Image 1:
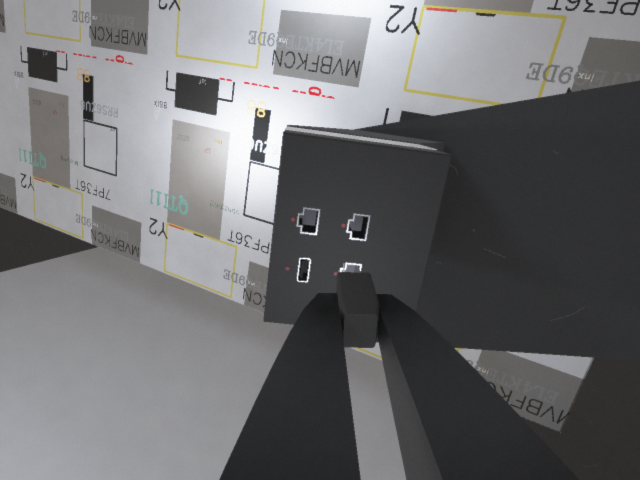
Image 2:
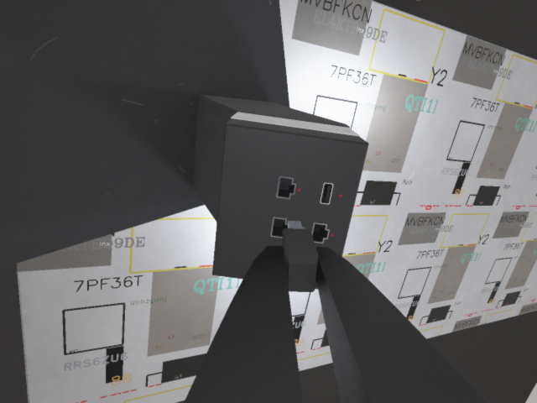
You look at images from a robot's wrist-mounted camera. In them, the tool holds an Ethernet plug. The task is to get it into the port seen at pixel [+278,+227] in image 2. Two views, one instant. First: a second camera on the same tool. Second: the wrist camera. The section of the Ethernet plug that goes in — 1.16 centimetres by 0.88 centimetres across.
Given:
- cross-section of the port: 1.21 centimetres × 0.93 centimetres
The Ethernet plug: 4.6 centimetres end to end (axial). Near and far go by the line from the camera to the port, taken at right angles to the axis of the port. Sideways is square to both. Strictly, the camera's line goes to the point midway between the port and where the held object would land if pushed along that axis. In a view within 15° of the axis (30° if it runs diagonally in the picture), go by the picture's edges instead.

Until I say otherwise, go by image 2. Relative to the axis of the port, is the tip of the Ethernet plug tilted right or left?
Left
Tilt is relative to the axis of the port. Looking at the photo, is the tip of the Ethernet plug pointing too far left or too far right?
It's pointing too far left.
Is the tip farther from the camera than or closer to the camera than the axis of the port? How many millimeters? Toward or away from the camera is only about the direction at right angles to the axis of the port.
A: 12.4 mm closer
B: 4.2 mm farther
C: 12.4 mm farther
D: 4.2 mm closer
A
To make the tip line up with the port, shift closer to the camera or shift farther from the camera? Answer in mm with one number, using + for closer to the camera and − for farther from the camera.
-12.4
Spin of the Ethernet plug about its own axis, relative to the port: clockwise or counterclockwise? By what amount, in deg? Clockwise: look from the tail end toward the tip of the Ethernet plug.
Counterclockwise, 6.4°
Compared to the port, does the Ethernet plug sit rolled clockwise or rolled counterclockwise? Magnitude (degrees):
Counterclockwise, 6.4°
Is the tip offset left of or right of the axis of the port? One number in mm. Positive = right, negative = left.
8.7
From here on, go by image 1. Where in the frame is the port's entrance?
(359, 227)
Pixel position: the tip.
(350, 275)
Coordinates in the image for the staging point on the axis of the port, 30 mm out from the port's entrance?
(368, 245)
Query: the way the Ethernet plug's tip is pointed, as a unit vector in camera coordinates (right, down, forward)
[0.00, -0.32, 0.95]
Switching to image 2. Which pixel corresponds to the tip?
(293, 231)
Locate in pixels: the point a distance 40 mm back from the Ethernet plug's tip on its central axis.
(300, 270)
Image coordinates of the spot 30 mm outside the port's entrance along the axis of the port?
(278, 250)
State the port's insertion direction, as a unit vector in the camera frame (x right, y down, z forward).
[0.03, -0.34, 0.94]
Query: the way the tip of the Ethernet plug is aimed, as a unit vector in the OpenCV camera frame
[0.00, -0.32, 0.95]
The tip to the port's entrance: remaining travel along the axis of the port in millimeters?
32.2 mm
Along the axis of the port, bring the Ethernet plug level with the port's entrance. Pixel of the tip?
(291, 208)
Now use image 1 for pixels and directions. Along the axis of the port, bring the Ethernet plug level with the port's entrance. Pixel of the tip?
(343, 251)
